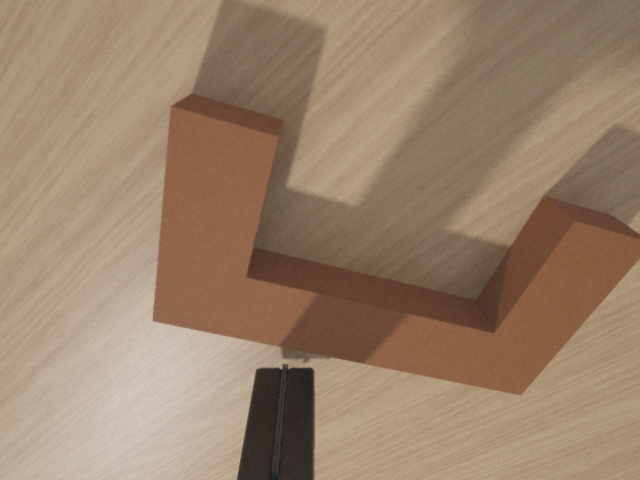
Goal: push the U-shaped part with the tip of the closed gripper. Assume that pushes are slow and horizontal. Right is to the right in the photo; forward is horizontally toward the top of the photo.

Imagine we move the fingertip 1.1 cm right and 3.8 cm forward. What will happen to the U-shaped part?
It slides, and turns clockwise by about 20° (seen from above).
